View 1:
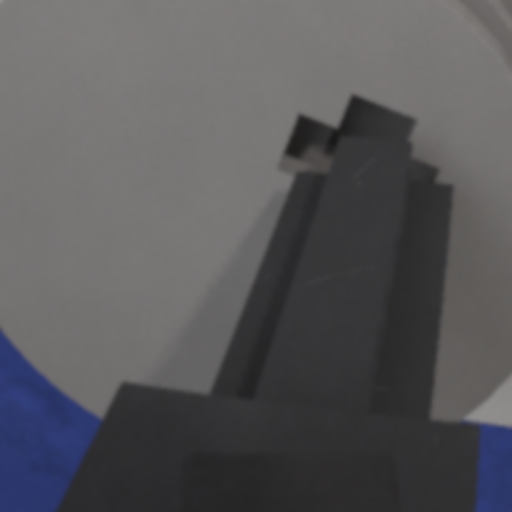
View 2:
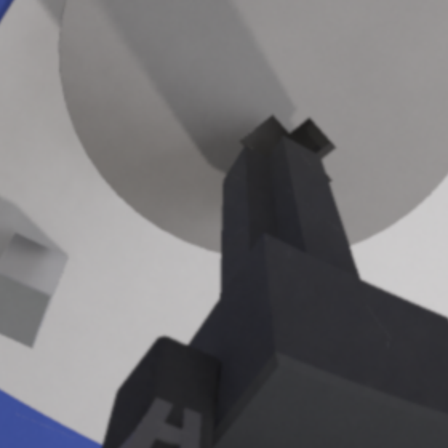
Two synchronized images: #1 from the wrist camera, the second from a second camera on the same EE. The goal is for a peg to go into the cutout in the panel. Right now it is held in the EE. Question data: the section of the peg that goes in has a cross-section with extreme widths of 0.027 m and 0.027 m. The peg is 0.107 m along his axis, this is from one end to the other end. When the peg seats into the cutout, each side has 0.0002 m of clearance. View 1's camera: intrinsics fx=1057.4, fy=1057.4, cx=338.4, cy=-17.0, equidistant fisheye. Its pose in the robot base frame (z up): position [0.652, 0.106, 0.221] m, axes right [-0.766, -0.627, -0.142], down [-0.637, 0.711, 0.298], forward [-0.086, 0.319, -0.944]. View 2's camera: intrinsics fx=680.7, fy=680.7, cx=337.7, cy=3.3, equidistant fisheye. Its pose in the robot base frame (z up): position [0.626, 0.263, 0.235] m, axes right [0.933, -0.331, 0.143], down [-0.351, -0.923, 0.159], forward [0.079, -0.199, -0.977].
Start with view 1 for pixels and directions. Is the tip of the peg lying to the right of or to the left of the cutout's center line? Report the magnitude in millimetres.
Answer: right, 4.4 mm
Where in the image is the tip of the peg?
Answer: (373, 208)
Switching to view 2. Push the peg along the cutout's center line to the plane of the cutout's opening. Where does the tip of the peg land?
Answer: (274, 170)
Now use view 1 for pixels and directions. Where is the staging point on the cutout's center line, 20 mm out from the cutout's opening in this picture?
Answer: (342, 224)
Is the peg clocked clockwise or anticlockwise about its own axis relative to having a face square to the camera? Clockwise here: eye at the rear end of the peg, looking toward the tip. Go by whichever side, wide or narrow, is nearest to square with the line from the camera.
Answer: anticlockwise
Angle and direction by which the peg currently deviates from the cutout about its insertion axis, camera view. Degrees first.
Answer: 19° counterclockwise
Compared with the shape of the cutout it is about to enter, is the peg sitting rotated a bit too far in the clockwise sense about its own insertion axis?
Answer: No
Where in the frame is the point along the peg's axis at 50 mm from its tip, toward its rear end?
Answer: (330, 391)
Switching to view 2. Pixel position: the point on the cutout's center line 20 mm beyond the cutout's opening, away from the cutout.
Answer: (292, 190)
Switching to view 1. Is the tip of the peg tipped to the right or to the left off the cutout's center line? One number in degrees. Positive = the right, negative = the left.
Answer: 0
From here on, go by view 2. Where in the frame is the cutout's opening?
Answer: (286, 161)
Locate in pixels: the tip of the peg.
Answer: (276, 185)
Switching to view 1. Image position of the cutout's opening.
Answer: (357, 169)
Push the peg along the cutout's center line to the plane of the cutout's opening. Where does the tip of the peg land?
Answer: (380, 179)
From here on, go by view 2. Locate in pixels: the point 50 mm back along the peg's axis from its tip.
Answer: (290, 281)
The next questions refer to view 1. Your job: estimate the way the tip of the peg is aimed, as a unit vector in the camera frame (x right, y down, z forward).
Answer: [0.14, -0.30, 0.94]
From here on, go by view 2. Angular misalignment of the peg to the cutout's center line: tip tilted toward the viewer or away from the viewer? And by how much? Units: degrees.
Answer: 0°
